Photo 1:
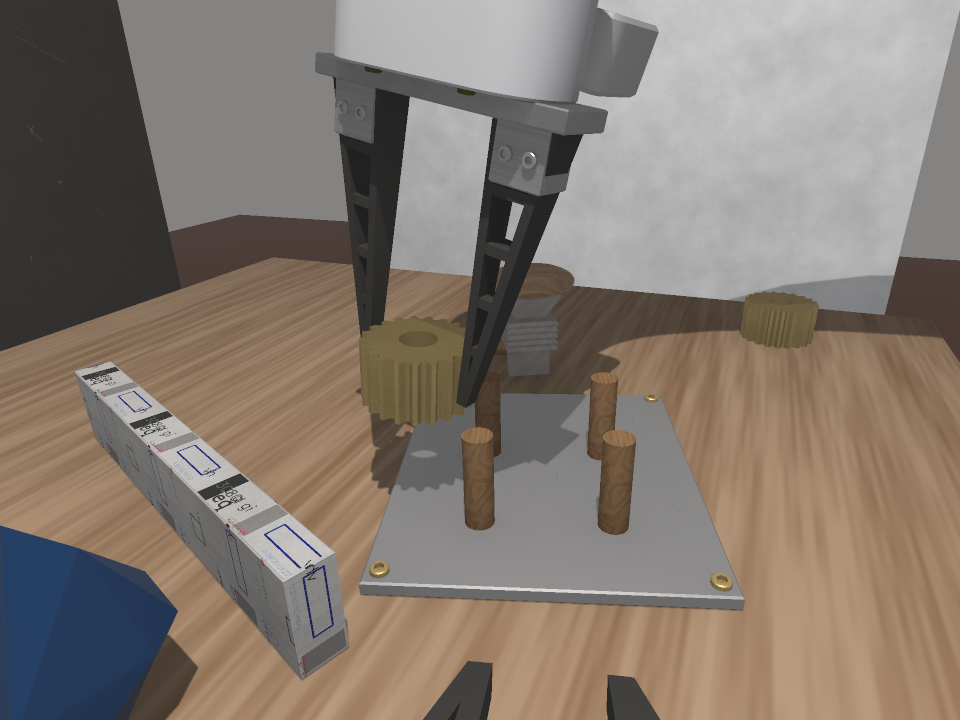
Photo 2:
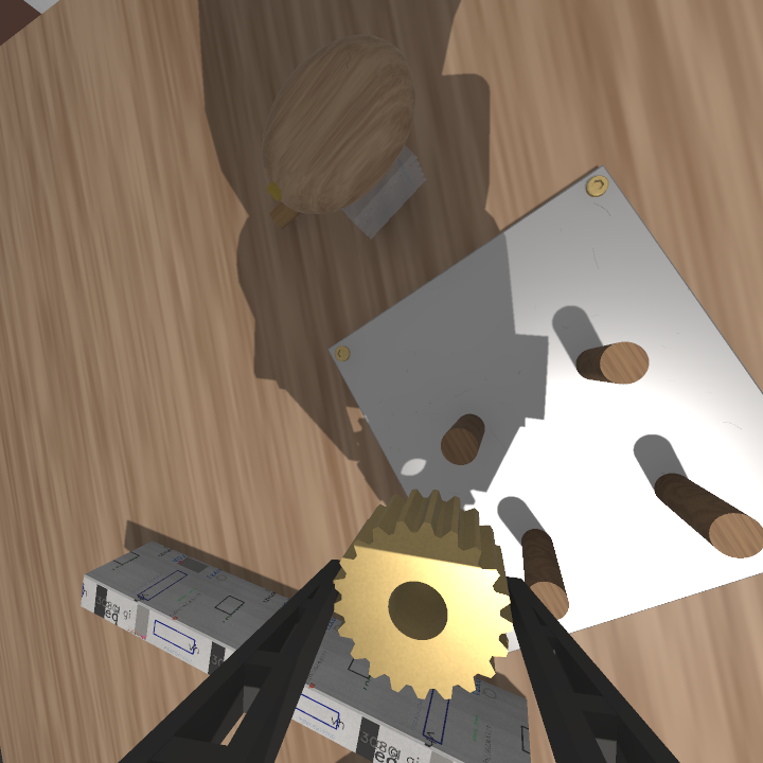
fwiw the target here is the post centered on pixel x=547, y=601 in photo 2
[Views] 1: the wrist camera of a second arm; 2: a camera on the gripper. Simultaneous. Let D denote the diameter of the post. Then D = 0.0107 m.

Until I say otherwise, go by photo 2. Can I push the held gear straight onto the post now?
Not yet. Tilt the held gear's back end 5 deg left, pivoting on its leading end. Move the held gear 32.6 mm right and 5.2 mm away from the camera. Then guide it straight on.

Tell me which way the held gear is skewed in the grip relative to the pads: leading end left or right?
Right
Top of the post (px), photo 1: (477, 435)
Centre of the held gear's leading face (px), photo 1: (418, 395)
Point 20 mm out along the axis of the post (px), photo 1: (475, 381)
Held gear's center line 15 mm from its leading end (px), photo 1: (418, 359)
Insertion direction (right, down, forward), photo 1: [0.02, 0.92, 0.40]
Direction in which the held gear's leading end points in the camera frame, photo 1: [-0.05, 0.89, 0.45]
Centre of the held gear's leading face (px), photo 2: (428, 559)
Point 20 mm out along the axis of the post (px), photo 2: (556, 654)
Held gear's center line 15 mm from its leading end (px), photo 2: (421, 590)
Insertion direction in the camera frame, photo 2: [0.31, -0.04, 0.95]
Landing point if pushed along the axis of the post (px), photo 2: (430, 554)
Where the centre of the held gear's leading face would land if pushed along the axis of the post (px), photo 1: (418, 403)

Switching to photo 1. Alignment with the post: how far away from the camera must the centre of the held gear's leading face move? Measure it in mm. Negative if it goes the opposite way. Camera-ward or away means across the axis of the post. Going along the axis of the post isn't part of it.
-26.2

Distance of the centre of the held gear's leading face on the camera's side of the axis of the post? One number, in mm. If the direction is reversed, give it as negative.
-26.2

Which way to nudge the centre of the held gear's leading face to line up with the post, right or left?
Right

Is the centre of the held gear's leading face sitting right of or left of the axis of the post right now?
Left
